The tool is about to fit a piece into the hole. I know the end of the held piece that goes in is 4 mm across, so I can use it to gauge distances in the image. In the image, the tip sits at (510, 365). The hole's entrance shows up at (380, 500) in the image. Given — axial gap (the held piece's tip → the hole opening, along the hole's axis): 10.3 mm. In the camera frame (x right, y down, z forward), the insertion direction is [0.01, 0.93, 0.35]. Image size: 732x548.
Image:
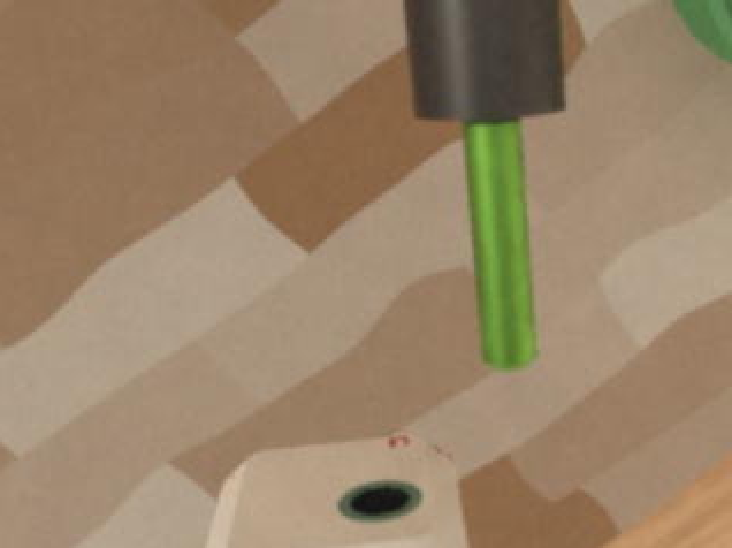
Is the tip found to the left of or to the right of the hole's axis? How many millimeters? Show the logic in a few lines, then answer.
Tip at (510, 365), hole at (380, 500)
Gap along the axis ≈ 10.3 mm
Pushed straight in, it lands at (516, 490)
Its miss has a component of 136.9 px to the right
Scale that way ≈ 13.47 px/mm
Offset = 136.9 / 13.47 = 10.2 mm
Answer: Right, 10.2 mm

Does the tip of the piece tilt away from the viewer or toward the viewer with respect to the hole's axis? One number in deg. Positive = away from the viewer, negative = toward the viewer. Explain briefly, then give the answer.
If it were straight, the piece would be seen about 68° from end-on
It's seen about 71° from end-on
Its back end leans 71 - 68 = 3° away from the viewer, so its tip points toward the viewer
Answer: -3

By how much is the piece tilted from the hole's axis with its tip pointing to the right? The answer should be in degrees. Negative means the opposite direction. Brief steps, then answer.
Tip at (510, 365)
20 mm back along its center line: (488, 82)
If it were straight, that would be at (495, 83)
The difference has a component of 6.0 px to the left
At about 15.12 px/mm, that's 6.0 / 15.12 = 0.4 mm
Its back end leans asin(0.4 / 20) = 1° that way, so its tip points to the right
Answer: 1

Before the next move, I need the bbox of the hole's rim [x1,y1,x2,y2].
[349, 486, 410, 516]

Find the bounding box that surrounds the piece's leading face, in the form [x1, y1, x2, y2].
[490, 358, 529, 371]

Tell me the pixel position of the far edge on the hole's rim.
(381, 486)

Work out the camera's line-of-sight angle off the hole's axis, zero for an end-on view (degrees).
61°

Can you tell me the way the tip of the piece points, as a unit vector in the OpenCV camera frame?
[0.04, 0.95, 0.30]
